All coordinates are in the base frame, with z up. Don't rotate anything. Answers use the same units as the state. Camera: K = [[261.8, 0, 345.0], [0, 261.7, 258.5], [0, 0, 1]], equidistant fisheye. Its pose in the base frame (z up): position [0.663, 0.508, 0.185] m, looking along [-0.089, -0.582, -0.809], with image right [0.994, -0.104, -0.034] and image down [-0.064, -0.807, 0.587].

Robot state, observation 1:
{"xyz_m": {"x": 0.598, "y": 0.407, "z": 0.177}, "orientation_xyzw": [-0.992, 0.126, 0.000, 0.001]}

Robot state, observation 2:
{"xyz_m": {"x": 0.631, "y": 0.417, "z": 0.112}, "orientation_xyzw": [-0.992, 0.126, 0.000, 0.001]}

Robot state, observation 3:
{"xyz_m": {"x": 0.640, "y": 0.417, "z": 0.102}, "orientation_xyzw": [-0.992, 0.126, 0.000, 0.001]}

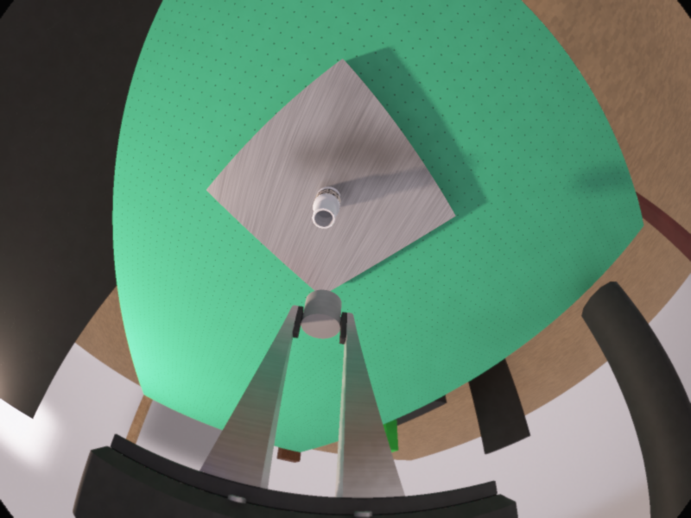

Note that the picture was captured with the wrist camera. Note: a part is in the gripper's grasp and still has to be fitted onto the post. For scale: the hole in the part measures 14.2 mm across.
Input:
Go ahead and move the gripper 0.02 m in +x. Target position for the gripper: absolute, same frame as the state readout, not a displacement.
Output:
{"x": 0.660, "y": 0.417, "z": 0.102}
